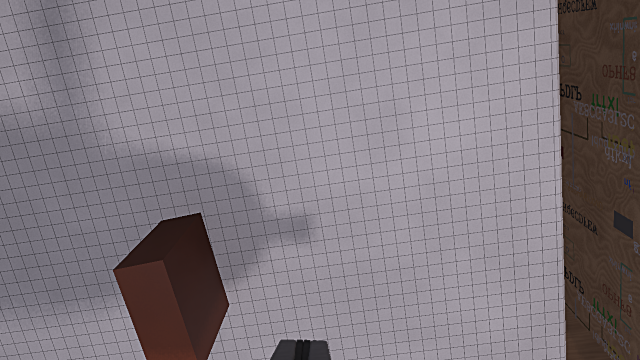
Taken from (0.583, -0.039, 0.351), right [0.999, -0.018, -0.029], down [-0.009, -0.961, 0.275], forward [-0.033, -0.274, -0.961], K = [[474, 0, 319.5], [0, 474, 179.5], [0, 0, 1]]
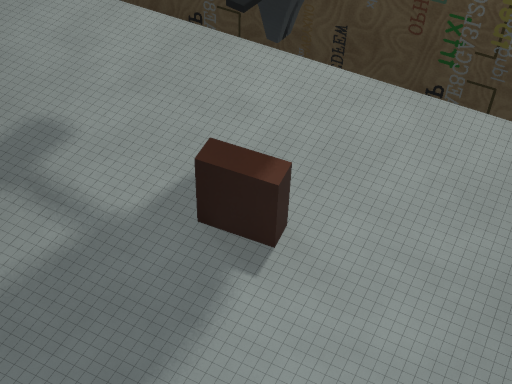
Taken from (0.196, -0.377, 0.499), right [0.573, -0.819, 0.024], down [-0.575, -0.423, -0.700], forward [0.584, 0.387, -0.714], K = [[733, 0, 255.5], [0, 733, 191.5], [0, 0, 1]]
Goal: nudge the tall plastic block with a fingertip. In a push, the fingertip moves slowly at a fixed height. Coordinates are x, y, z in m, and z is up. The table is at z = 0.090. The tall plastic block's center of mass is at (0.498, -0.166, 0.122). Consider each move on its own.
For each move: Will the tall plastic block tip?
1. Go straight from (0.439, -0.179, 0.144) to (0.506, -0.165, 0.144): Yes
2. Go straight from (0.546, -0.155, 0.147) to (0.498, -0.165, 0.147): Yes
